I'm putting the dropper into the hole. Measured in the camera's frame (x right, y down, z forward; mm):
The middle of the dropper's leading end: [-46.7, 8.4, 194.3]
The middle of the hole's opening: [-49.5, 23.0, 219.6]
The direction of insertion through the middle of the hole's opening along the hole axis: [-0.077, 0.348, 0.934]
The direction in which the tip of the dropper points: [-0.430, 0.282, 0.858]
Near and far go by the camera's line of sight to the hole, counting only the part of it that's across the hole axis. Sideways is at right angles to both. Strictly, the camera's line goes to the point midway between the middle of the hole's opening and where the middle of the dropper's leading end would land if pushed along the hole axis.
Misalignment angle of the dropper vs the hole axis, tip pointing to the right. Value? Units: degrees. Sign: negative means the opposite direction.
-17

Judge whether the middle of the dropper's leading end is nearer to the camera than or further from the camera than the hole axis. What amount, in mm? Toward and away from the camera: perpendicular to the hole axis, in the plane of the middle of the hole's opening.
further, 4 mm

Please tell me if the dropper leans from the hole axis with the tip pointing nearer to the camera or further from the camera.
further

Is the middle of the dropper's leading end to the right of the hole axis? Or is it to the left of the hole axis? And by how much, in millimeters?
right, 3 mm
